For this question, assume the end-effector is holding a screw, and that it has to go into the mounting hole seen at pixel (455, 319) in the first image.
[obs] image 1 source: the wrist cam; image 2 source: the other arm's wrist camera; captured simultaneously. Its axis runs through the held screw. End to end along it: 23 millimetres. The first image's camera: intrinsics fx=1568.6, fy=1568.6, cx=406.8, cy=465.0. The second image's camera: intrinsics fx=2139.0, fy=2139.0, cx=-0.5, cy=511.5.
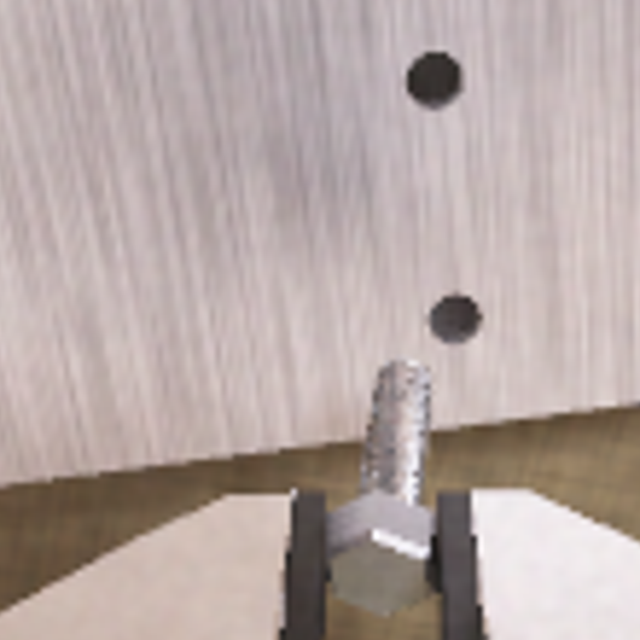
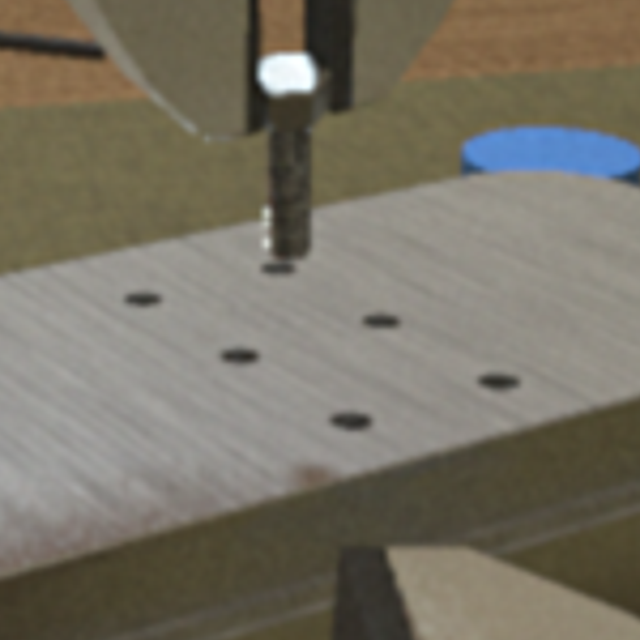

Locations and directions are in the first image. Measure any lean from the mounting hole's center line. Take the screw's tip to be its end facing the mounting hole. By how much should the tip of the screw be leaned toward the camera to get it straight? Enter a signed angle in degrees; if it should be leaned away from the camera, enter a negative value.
-10°
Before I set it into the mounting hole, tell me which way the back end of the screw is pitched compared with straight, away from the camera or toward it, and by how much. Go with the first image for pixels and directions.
Away from the camera by 10°
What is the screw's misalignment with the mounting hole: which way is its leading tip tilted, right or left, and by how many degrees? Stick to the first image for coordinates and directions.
Right, 13 degrees
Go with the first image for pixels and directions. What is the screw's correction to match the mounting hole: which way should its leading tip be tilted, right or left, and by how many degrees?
Left, 13 degrees
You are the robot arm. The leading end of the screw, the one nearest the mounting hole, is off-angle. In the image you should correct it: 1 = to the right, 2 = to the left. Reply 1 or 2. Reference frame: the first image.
2
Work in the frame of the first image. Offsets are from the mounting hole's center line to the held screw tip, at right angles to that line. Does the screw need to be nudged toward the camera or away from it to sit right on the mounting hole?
Away from it
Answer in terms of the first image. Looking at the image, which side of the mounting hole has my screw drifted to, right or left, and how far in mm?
Left, 5.8 mm
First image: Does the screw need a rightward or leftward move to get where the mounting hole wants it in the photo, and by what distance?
Rightward, 5.8 mm
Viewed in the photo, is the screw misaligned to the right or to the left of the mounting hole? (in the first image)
Left
